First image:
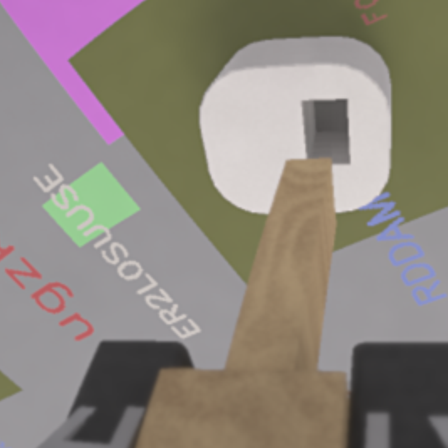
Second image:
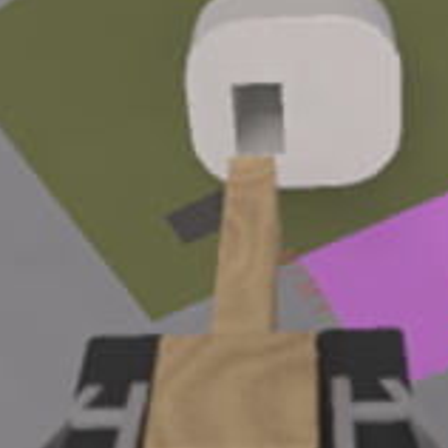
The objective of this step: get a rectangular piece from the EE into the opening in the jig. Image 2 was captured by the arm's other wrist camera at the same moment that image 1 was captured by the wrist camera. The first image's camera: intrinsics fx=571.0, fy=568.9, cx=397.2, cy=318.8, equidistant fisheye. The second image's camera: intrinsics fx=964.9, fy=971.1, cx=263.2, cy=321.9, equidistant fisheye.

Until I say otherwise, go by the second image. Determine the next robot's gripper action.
It's lined up and straight, so push it straight in.
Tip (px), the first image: (312,193)
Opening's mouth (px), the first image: (326,133)
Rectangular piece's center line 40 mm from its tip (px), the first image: (266,422)
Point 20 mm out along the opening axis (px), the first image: (313,191)
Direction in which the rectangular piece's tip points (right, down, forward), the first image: [0.00, -0.70, 0.72]
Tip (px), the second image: (254,191)
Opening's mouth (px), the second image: (258,119)
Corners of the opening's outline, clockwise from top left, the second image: (230,84), (281,81), (285,153), (237,155)
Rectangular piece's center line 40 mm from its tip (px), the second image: (243,386)
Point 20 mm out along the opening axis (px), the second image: (254,184)
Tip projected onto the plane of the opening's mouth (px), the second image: (258,121)
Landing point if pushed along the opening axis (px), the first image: (326,131)
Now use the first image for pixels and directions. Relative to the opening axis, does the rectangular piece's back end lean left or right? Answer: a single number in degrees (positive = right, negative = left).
0
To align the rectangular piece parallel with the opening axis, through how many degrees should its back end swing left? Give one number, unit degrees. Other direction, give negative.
0
